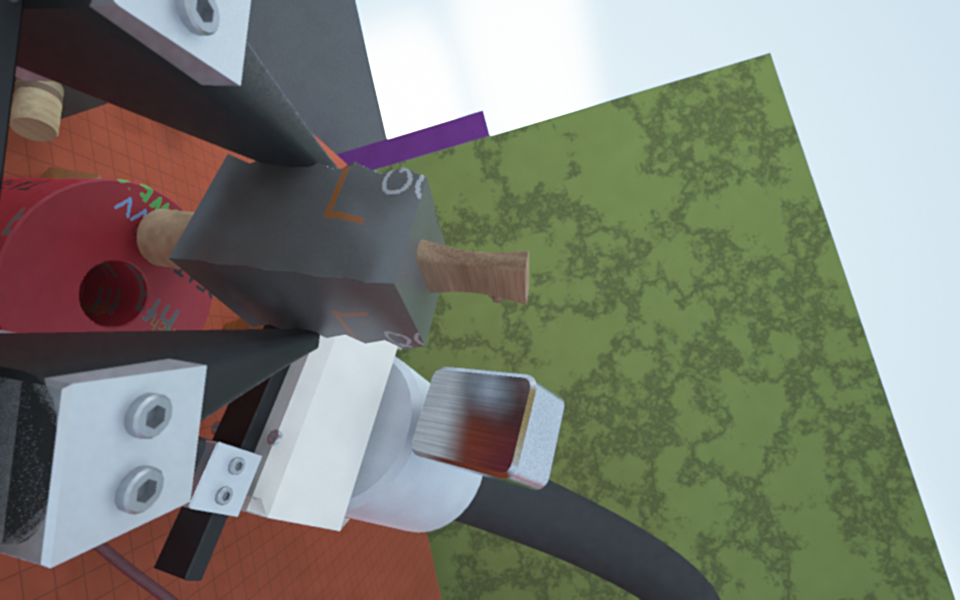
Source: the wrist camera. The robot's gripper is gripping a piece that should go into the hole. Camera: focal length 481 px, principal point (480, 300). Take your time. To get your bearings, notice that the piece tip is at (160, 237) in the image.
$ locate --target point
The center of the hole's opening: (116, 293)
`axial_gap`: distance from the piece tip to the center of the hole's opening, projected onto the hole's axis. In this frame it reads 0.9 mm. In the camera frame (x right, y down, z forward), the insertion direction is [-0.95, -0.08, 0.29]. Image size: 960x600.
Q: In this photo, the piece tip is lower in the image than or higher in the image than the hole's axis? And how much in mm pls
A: 13.3 mm higher
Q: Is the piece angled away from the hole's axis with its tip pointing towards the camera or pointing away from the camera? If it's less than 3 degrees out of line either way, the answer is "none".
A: towards
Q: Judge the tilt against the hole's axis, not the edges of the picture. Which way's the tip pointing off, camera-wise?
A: Toward the camera.
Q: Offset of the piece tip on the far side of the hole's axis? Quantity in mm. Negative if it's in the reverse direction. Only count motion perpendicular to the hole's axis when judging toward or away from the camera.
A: +8.4
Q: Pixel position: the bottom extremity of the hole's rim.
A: (114, 327)
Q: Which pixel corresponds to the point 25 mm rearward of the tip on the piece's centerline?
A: (258, 248)
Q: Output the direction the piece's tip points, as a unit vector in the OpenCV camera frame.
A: [-0.98, -0.12, 0.17]
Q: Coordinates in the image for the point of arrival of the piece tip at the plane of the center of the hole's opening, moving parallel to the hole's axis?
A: (157, 237)
